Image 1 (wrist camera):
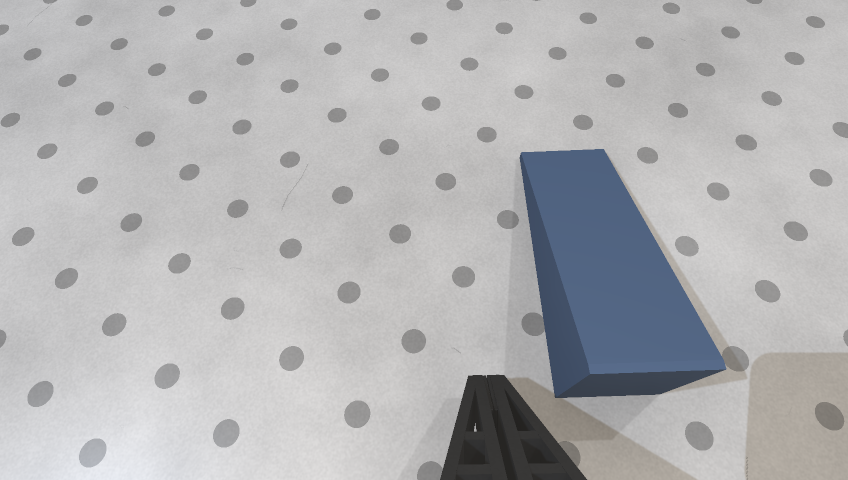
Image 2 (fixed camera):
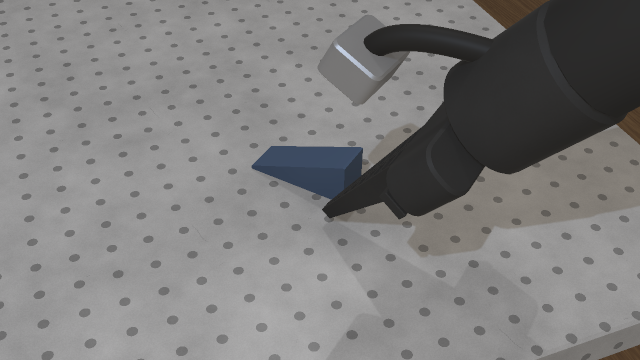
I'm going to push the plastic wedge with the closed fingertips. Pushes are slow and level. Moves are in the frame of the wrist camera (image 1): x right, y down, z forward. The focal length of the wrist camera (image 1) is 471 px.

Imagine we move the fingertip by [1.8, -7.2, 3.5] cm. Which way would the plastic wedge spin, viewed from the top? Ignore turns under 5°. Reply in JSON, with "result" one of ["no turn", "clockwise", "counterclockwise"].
{"result": "no turn"}

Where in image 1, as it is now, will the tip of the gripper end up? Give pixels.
[526, 134]

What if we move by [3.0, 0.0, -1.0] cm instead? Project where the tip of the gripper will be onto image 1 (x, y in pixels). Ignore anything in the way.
[621, 403]
